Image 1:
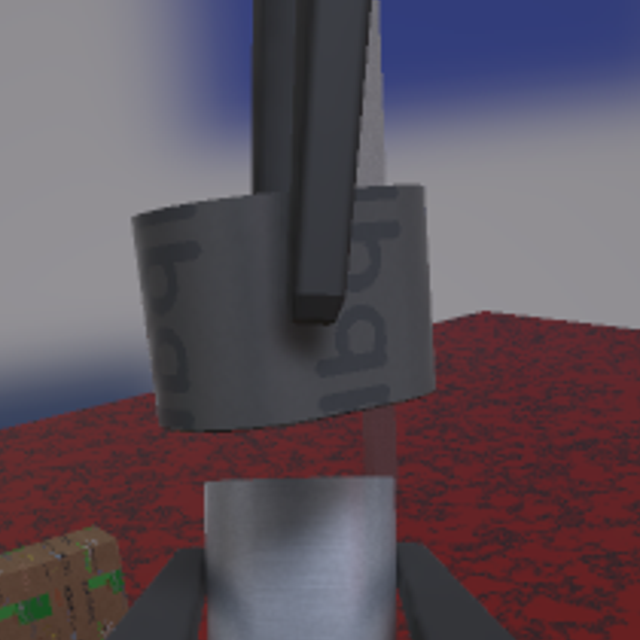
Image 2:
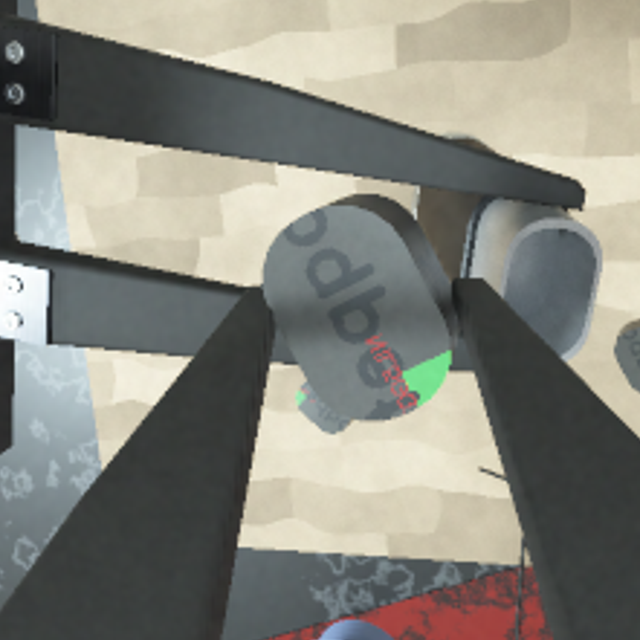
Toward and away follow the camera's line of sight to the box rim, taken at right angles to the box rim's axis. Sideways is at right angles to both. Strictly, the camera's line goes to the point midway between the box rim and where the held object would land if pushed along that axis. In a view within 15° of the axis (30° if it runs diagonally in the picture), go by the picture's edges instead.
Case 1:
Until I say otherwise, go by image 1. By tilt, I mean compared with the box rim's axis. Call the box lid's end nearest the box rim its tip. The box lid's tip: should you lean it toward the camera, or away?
toward

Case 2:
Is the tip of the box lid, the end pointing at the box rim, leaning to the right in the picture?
Yes

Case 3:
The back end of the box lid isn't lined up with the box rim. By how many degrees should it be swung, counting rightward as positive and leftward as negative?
+4°

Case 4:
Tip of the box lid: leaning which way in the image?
Right

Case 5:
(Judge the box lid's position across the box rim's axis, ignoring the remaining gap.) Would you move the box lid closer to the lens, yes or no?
No

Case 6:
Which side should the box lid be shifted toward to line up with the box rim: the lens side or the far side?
the far side

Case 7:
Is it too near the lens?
Yes
